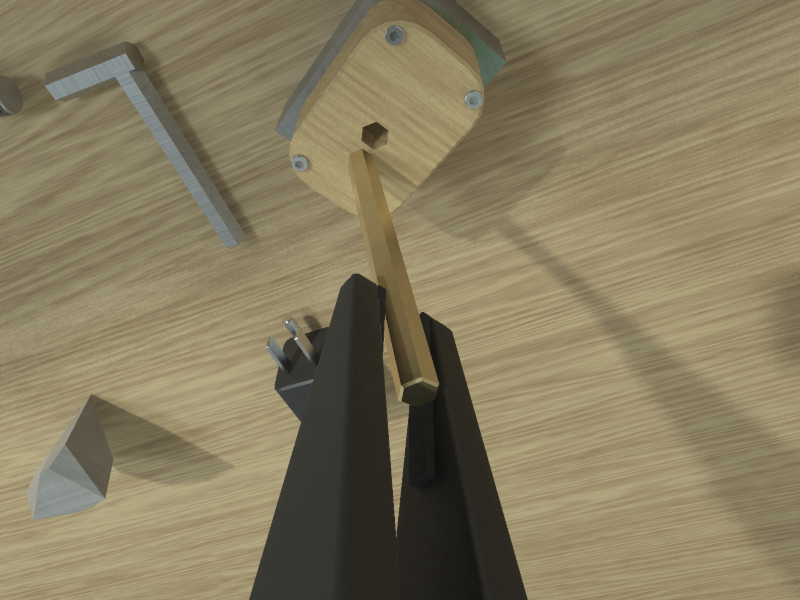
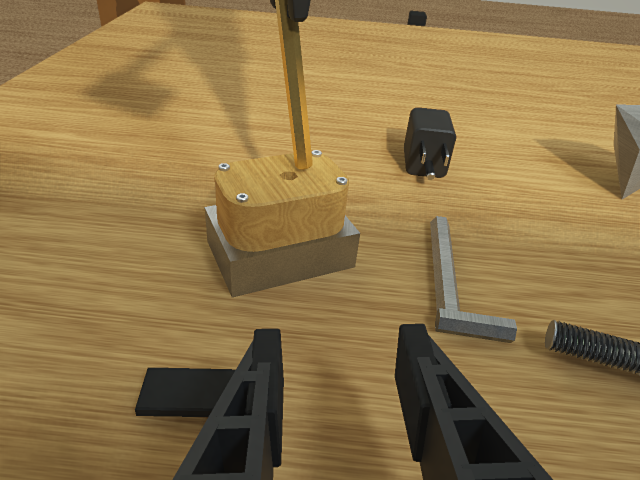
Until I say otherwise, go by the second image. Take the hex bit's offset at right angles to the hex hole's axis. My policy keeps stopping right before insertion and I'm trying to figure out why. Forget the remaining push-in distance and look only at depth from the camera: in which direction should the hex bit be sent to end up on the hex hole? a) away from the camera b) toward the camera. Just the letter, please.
b
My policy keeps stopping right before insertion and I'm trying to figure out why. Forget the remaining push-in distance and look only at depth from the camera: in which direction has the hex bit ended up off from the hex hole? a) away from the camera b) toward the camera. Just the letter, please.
a
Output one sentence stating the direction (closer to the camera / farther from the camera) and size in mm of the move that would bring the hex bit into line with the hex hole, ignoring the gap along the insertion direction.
Move it 3 mm closer to the camera.
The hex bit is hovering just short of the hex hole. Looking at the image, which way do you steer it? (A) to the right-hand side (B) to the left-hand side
B
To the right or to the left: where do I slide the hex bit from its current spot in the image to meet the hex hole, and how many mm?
To the left, 6 mm
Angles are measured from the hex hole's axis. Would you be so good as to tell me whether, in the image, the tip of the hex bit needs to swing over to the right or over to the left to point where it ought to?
It needs to swing 9° over to the left.
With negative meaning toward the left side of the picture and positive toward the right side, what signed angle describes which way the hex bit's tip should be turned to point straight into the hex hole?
-9°
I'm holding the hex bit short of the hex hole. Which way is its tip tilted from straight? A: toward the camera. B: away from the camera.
A
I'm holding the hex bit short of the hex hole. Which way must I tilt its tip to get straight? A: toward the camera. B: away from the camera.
B
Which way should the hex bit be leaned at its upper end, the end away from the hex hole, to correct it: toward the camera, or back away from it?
Toward the camera
